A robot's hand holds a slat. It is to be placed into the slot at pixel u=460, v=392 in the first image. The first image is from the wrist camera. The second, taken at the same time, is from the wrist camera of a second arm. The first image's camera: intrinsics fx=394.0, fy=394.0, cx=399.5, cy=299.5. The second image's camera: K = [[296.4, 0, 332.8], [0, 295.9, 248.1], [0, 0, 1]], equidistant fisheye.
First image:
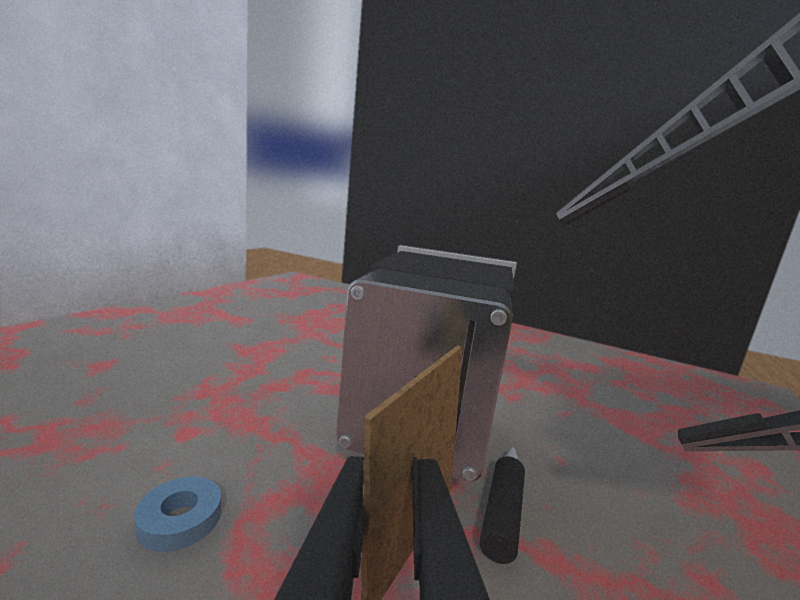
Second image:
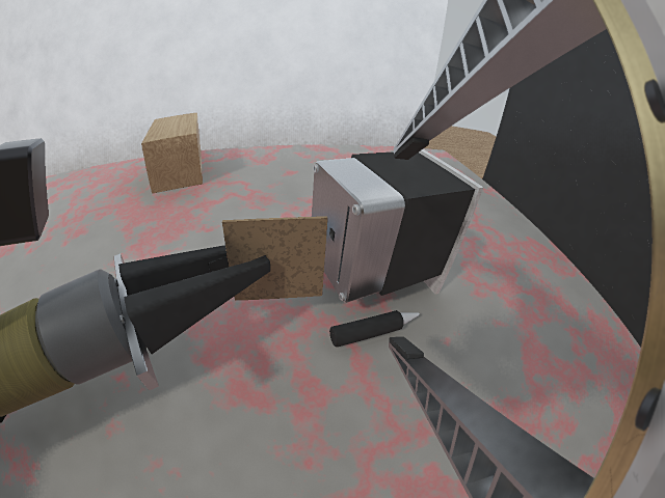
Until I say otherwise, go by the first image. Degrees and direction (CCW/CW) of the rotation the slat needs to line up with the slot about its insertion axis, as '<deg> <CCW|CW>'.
4.6 CW

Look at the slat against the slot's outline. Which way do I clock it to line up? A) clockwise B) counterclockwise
A

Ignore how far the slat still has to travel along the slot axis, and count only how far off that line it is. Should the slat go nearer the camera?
Yes

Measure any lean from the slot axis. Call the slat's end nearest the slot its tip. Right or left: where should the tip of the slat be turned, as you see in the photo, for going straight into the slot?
left
